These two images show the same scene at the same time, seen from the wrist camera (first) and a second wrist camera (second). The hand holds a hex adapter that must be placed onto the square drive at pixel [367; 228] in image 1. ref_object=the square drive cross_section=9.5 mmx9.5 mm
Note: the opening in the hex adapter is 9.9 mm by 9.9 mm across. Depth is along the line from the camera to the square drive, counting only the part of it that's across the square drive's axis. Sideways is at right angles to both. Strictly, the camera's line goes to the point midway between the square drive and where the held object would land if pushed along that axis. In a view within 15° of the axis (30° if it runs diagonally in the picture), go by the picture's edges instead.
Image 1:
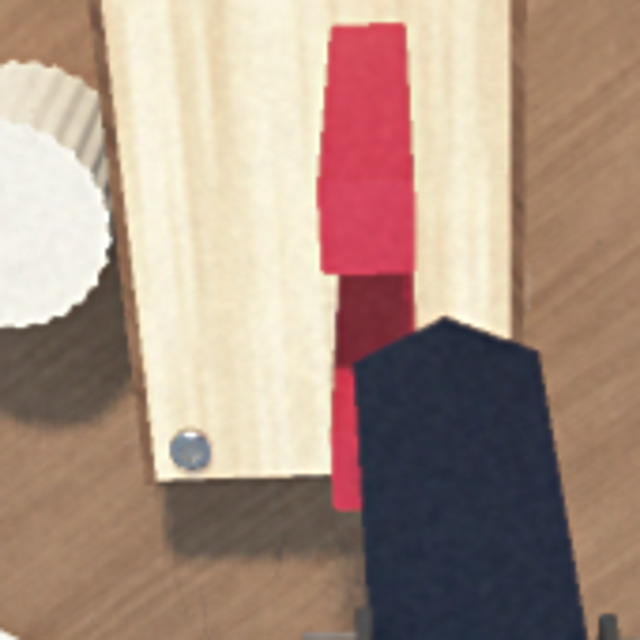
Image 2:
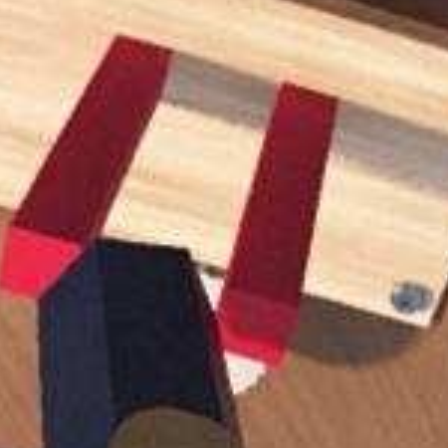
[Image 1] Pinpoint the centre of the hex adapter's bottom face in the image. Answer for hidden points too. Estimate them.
x=445, y=394
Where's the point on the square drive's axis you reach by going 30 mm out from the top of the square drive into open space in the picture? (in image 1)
x=365, y=360
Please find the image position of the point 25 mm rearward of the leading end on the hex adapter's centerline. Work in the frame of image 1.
x=468, y=592
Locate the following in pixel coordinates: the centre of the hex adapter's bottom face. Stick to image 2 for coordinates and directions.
x=127, y=306
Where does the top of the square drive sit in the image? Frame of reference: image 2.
x=38, y=267
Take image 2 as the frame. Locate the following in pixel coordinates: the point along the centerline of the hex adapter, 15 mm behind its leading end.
x=138, y=395
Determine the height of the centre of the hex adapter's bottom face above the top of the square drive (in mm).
11.8 mm
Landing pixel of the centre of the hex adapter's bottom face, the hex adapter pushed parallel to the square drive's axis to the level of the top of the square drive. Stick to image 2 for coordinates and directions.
x=148, y=248
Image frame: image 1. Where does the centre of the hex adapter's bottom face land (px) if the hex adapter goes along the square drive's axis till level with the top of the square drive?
x=441, y=342
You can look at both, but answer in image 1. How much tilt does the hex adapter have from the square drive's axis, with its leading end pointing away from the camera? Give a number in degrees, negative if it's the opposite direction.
-16
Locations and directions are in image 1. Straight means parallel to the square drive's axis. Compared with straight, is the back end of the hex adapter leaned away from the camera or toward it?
Away from the camera
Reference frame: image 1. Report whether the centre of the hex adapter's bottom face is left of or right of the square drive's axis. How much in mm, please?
Right, 7.0 mm
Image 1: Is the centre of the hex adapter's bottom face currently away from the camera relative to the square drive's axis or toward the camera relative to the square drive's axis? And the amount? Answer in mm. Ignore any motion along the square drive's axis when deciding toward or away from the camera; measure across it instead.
Away, 12.4 mm
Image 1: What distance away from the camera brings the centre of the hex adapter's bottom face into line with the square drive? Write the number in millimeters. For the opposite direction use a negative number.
-12.4
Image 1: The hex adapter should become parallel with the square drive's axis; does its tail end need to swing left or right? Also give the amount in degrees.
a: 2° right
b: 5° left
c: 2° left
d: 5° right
c
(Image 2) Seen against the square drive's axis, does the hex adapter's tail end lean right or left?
Right
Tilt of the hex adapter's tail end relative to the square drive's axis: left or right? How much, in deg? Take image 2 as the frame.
Right, 16°
